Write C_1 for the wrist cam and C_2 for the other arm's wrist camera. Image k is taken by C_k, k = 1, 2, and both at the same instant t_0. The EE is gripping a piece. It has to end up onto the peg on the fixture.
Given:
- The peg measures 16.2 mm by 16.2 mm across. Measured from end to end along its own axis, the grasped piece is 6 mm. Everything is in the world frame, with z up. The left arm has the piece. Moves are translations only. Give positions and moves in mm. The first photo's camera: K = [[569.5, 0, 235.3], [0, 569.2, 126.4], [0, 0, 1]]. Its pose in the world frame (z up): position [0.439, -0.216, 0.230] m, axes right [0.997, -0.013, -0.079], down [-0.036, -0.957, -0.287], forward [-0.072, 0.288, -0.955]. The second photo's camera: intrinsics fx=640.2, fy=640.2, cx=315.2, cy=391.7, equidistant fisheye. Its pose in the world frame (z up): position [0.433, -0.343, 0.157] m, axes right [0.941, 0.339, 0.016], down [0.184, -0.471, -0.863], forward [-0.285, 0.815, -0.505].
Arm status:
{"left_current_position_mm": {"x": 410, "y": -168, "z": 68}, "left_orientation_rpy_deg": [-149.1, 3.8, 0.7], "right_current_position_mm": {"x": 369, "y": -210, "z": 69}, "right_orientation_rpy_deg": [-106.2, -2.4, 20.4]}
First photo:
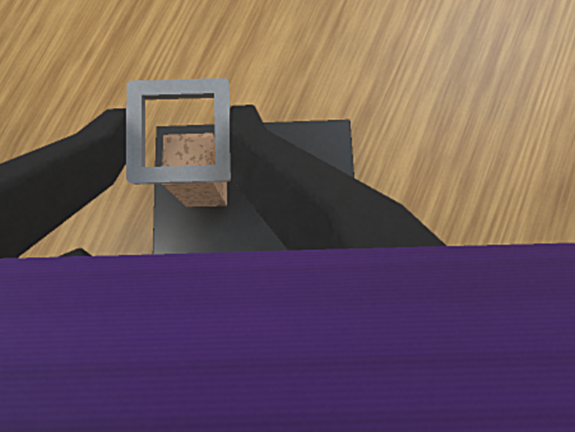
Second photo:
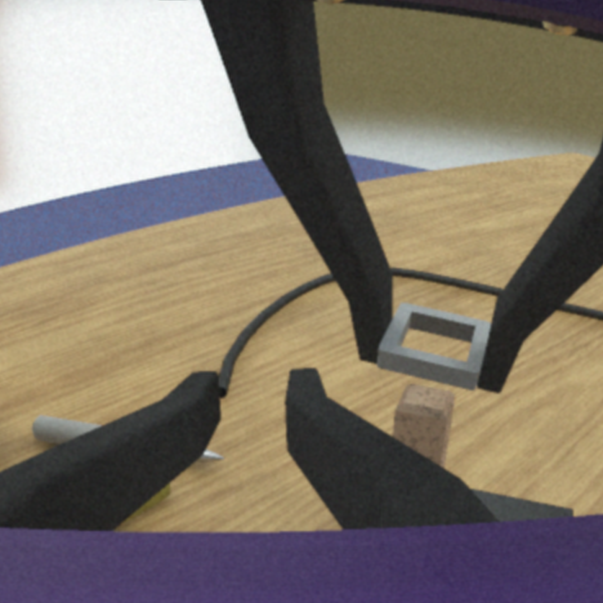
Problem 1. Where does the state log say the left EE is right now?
{"x": 410, "y": -168, "z": 68}

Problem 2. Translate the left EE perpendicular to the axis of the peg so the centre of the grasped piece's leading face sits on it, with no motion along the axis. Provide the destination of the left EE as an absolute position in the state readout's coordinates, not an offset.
{"x": 410, "y": -172, "z": 68}
